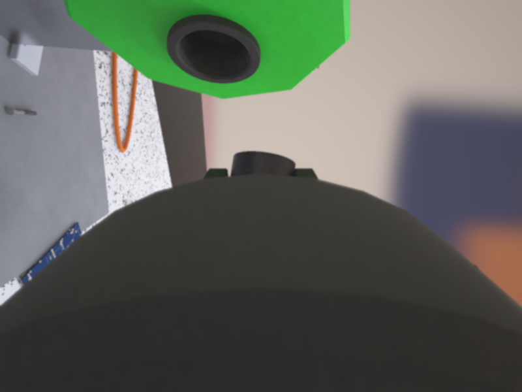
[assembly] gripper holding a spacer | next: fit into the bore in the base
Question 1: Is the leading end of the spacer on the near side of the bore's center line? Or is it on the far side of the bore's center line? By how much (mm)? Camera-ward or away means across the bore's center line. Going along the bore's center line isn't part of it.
far side, 16.1 mm

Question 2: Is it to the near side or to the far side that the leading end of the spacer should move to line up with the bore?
near side

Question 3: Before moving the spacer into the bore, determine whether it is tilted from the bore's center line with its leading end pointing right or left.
right

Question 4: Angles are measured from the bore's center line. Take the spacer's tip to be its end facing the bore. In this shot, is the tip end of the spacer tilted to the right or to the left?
It's tilted to the right.
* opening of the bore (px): (214, 58)
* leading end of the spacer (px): (264, 161)
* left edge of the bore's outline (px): (178, 54)
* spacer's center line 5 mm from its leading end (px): (263, 170)
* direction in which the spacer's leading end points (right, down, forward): [0.14, -0.98, 0.15]

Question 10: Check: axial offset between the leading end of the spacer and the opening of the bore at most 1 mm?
no
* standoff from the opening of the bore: 43.4 mm
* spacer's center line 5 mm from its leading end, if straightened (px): (264, 171)
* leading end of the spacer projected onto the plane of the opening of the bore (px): (268, 83)
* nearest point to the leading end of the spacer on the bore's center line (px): (207, 147)
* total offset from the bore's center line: 31.8 mm
